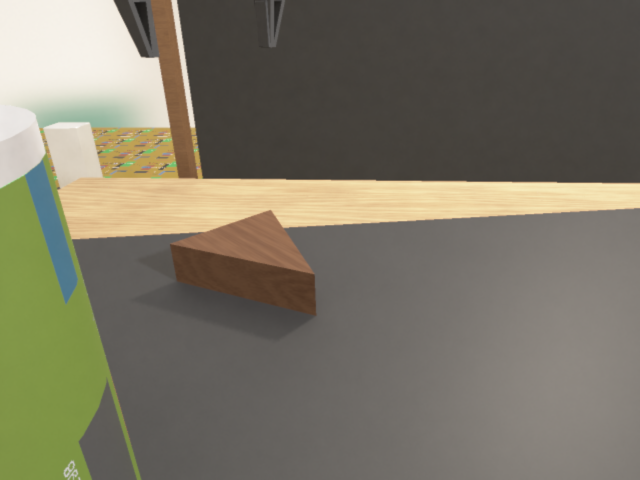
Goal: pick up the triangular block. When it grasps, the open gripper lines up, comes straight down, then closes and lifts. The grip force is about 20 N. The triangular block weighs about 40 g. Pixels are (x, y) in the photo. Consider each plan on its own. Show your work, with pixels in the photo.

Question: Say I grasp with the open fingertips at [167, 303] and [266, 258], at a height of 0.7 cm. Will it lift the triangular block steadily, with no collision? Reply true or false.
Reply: Way in: a finger hits the triangular block at [269, 235].
Answer: false

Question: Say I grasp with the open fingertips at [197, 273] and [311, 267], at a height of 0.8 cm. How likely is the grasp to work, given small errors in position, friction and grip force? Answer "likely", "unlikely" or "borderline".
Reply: Way in: a finger hits the triangular block at [192, 249].
Answer: unlikely
